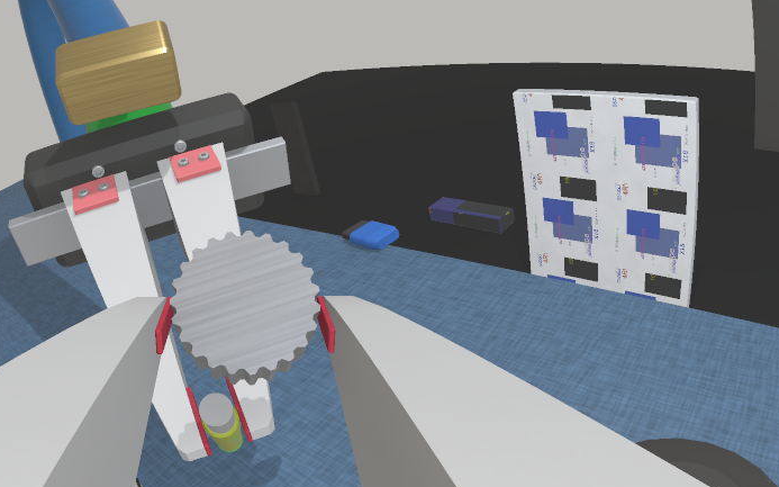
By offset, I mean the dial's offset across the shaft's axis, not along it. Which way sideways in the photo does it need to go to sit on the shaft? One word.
left
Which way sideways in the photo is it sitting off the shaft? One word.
right
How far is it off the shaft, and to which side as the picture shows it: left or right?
6 mm to the right
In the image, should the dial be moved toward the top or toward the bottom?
Bottom
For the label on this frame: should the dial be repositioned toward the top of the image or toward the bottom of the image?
Bottom
